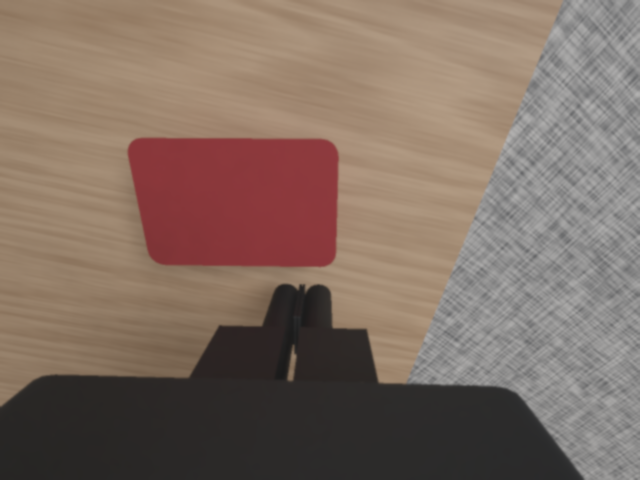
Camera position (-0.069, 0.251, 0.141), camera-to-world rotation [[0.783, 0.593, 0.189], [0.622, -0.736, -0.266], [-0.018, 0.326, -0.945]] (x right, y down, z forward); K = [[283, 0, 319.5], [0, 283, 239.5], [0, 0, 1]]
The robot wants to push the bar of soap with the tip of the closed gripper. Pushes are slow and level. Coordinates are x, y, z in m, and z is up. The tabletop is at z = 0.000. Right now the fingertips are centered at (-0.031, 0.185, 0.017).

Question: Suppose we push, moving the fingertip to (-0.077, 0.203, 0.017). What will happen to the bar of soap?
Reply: It slides along with almost no turn.

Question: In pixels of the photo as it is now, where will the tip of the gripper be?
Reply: (246, 218)

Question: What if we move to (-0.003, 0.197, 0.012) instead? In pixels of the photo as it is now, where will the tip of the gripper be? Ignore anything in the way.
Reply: (359, 309)

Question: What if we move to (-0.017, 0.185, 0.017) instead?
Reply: (325, 315)

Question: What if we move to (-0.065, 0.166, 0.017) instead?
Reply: (224, 288)

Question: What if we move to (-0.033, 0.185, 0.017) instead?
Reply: (299, 298)

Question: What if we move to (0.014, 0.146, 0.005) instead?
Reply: (324, 374)
